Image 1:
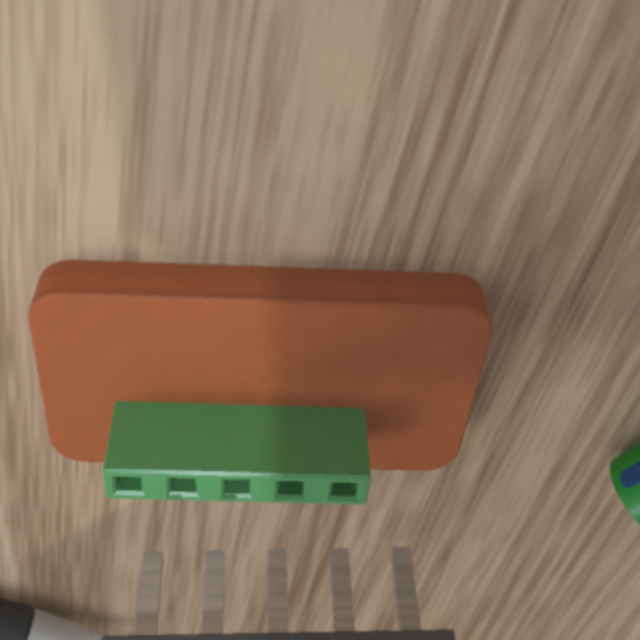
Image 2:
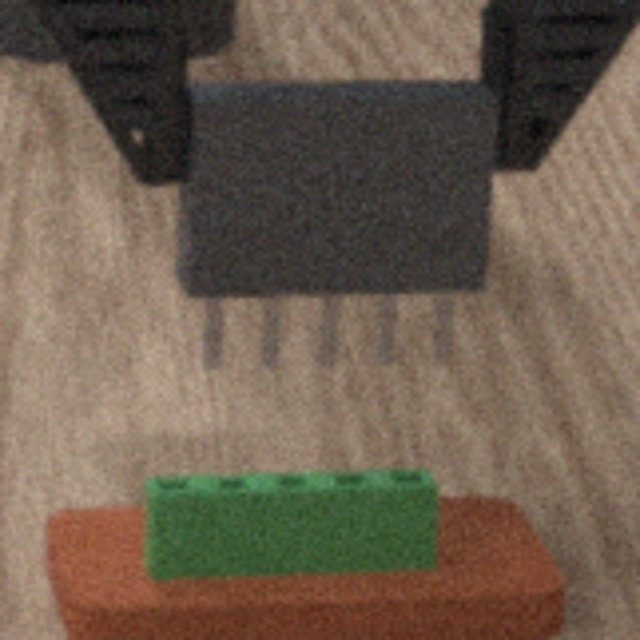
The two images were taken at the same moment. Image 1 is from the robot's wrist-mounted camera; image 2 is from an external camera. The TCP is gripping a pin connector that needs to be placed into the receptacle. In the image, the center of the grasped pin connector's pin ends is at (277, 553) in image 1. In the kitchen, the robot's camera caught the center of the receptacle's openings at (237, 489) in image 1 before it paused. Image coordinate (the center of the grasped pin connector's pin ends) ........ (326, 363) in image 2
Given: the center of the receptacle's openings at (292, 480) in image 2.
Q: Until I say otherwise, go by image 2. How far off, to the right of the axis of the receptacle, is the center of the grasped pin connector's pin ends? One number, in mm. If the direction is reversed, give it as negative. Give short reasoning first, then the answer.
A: Leading end at (326, 363), receptacle at (292, 480)
Gap along the axis ≈ 14.0 mm
Pushed straight in, it lands at (323, 460)
Its miss has a component of 31.0 px right
Scale that way ≈ 7.35 px/mm
Offset = 31.0 / 7.35 = 4.2 mm
Answer: +4.2
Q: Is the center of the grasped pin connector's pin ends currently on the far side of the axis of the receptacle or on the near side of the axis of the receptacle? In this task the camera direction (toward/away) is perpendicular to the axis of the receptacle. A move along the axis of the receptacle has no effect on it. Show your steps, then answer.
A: Image 2: leading end at (326, 363), receptacle at (292, 480)
Image 1: leading end at (277, 553), receptacle at (237, 489)
Let g be the gap along the axis, d the offset away from image 2's camera, and s the offset to the right in image 2
s ≈ 4.2 mm
In image 2 it looks 16.0 mm out along the axis: 0.95 g + 0.33 d = 16.0
In image 1 it looks 7.6 mm out along the axis: 0.84 g - 0.53 d + 0.09 s = 7.6
Solving: g = 13.9 mm, d = 8.4 mm
Answer: far side
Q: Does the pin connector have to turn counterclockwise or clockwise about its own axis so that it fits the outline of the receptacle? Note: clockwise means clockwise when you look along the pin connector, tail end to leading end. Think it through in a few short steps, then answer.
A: Across its leading end, its midline runs from (202, 367) to (448, 359)
Matched to the receptacle, that would run from (201, 364) to (450, 362)
So it's rolled about 3° counterclockwise
Answer: clockwise
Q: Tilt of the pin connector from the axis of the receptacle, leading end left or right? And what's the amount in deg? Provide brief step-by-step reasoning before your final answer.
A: Leading end at (326, 363)
30 mm back along its center line: (337, 152)
If it were straight, that would be at (332, 149)
The difference has a component of 5.9 px right
At about 7.49 px/mm, that's 5.9 / 7.49 = 0.8 mm
Its tail end leans asin(0.8 / 30) = 2° that way, so its leading end points left
Answer: 2° left
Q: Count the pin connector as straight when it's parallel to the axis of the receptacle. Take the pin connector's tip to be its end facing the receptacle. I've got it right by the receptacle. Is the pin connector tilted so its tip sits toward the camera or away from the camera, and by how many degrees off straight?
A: Tip away from the camera, 3°
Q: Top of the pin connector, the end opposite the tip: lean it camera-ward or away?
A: Away
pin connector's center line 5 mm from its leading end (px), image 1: (277, 593)
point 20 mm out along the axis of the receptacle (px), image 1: (231, 629)
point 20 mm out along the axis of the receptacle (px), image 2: (295, 338)
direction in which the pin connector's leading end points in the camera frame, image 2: [-0.05, 0.93, 0.35]
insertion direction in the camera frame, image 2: [-0.02, 0.95, 0.31]
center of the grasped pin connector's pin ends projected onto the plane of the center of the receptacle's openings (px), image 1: (277, 458)
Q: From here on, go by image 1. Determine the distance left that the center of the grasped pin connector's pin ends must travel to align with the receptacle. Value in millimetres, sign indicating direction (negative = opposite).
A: +5.8
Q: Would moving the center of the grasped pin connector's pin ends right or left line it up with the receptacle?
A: left
